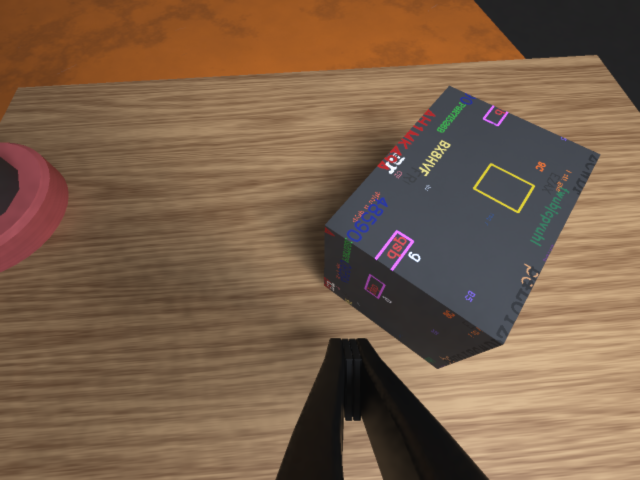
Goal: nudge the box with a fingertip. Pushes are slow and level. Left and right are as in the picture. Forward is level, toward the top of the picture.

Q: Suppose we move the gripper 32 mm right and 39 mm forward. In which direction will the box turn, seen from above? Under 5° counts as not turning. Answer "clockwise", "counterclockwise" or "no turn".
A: no turn
